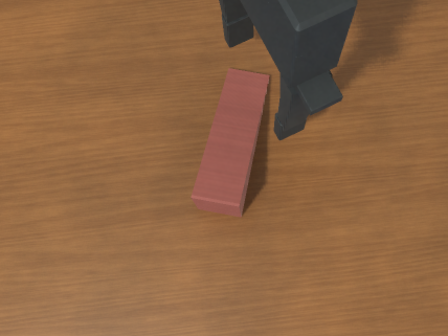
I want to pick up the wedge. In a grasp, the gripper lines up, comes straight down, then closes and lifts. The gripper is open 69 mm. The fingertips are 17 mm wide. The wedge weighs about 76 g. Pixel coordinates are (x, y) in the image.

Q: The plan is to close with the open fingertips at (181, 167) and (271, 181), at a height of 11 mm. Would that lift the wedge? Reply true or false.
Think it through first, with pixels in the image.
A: Way in: clear.
The fingers overlap it by 23 mm from their tips.
Width at the pads: 33 mm
Once gripped, the pads press on it head-on.
Weight: about 76 g
Center of mass: (229, 156), 14 mm horizontally from the middle of where it's gripped
The pads can hold that.
Answer: true
